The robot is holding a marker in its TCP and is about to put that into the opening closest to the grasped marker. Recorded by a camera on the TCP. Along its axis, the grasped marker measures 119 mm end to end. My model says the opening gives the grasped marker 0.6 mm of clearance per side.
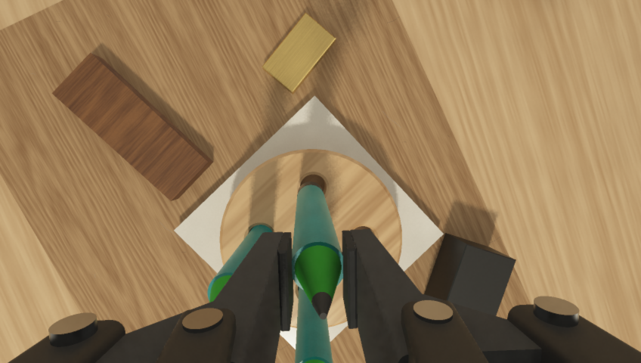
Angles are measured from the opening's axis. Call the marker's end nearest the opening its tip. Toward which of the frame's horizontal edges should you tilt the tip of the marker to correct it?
Toward the bottom edge

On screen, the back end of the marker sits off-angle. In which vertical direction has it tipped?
Down

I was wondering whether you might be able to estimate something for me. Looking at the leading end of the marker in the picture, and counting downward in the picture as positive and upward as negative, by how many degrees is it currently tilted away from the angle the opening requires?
-5°

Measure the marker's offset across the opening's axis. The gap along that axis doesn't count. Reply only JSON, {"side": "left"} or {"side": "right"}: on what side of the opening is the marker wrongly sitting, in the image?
{"side": "left"}

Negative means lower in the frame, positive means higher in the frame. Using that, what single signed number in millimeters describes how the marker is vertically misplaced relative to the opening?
-3 mm

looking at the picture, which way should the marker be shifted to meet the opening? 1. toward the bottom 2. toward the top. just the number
2

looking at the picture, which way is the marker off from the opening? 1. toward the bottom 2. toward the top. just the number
1
